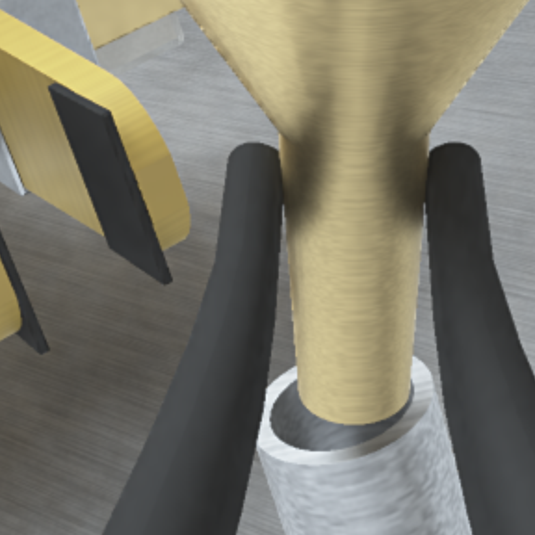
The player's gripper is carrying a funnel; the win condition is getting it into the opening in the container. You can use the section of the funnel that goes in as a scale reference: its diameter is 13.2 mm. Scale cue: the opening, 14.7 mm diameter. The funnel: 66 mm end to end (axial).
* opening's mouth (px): (341,402)
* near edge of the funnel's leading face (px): (363,424)
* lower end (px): (354,388)

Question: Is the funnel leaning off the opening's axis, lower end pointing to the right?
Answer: no
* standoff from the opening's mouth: 4 mm
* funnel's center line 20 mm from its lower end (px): (354,210)
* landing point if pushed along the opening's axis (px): (365,425)

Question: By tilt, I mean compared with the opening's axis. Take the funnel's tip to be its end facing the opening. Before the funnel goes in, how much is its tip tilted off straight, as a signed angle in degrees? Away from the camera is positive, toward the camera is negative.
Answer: +5°

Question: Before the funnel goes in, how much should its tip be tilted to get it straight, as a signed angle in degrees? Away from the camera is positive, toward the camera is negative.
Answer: -5°

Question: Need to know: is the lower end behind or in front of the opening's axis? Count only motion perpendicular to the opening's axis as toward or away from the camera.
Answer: in front

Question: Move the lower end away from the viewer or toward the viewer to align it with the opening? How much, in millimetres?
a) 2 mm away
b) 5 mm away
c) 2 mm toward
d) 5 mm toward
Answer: b
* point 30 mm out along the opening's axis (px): (262,140)
